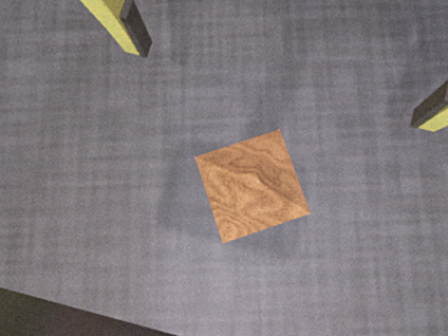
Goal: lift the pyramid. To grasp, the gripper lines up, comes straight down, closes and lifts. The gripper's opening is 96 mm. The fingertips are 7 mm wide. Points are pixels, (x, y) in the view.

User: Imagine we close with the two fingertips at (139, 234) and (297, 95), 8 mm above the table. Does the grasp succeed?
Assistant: No
